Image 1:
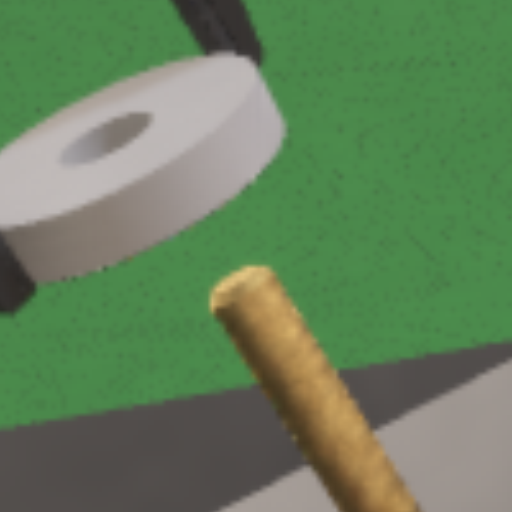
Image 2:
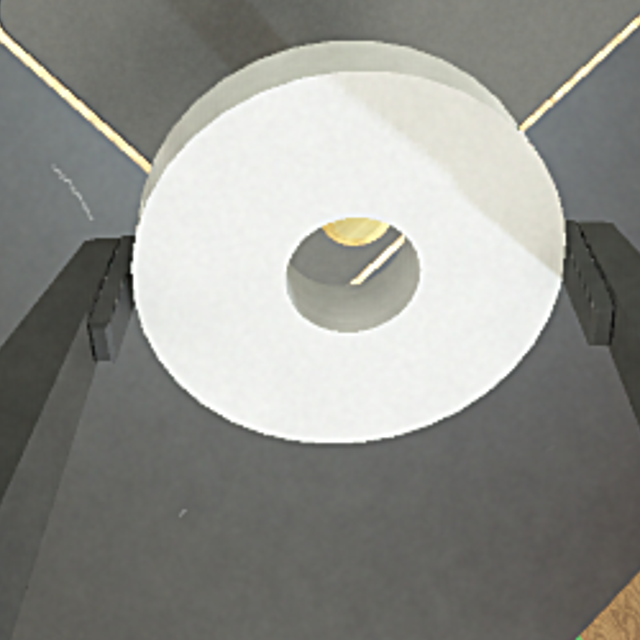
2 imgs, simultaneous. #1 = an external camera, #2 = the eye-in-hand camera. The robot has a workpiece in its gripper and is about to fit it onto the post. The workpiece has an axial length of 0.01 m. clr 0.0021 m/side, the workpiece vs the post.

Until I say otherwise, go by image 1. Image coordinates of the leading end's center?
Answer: (136, 196)
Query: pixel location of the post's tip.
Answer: (234, 278)
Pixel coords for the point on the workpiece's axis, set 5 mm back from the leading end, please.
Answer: (120, 166)
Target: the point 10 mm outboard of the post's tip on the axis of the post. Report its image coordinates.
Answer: (198, 221)
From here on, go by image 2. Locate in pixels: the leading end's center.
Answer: (343, 232)
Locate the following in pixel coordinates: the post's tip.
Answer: (357, 213)
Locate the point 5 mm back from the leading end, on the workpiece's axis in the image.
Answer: (348, 254)
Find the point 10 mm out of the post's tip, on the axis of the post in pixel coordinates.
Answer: (368, 239)
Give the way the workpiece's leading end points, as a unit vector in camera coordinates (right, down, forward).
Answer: [-0.10, -0.47, 0.88]
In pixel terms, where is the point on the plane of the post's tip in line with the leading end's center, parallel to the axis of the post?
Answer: (327, 187)
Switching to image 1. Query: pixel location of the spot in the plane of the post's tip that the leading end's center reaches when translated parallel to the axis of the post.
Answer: (200, 297)
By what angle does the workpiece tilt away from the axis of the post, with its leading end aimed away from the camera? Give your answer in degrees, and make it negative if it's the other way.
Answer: 8
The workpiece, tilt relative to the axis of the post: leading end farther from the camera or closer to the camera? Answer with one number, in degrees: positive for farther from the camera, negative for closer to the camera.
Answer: 8
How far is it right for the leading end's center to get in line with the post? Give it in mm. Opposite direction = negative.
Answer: 5.6
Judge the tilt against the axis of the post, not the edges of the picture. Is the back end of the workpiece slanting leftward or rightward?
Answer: It slants rightward.
